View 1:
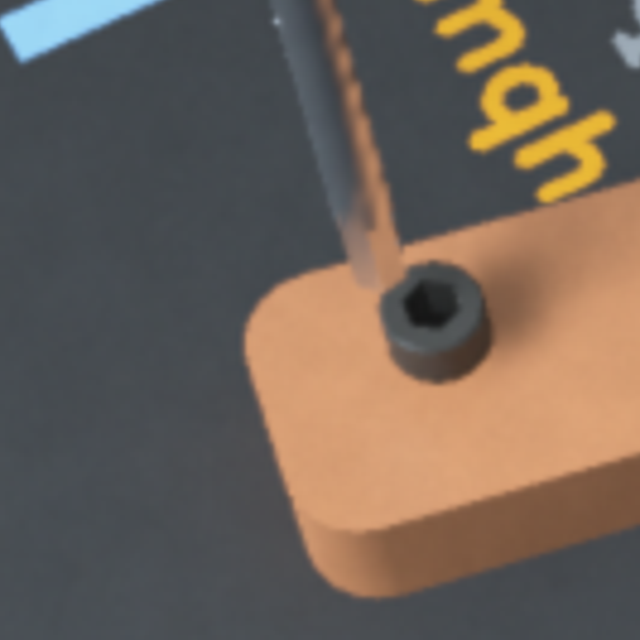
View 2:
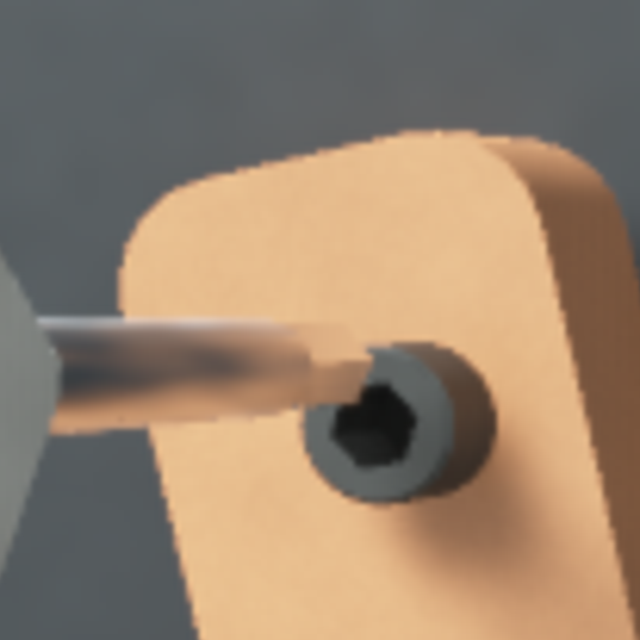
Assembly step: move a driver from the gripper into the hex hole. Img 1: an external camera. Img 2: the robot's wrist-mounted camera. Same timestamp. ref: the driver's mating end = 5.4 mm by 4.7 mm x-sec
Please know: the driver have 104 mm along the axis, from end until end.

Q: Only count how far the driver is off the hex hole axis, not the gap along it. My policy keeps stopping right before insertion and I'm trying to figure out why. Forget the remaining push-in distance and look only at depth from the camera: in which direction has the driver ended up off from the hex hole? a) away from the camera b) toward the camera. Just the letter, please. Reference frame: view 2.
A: b
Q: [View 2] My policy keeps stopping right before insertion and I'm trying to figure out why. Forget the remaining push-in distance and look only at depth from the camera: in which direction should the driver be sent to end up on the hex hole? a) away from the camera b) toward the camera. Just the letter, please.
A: a
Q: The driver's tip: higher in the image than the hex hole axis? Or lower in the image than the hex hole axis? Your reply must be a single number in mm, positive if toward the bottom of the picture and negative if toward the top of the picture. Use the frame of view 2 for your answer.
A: -3.9
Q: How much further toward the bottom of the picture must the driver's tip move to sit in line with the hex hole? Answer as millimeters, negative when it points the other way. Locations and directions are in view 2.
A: +3.9
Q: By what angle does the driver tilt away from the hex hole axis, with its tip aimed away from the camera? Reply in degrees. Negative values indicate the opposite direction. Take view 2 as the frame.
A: +6.4
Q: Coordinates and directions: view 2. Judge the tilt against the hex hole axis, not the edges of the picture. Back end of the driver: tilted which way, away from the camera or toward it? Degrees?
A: Toward the camera, 6.4°
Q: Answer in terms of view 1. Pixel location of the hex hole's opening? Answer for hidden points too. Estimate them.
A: (431, 304)
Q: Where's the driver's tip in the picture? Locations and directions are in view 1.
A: (379, 272)
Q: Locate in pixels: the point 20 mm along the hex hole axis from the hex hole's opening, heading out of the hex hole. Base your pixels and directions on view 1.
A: (403, 198)
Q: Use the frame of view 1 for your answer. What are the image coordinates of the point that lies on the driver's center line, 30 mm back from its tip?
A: (325, 76)
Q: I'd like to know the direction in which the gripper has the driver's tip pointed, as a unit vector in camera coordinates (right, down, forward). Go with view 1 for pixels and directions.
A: [-0.03, 0.51, 0.86]
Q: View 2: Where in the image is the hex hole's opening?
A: (374, 425)
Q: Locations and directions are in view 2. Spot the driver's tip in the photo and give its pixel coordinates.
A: (329, 365)
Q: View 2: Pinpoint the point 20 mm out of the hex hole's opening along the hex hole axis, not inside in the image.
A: (207, 445)
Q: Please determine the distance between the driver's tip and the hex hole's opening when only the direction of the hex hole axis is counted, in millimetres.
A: 6.4 mm
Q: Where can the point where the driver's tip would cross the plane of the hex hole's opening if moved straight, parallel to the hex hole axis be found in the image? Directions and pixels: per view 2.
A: (378, 361)
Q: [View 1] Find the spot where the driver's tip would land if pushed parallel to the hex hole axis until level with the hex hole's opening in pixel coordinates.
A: (388, 304)
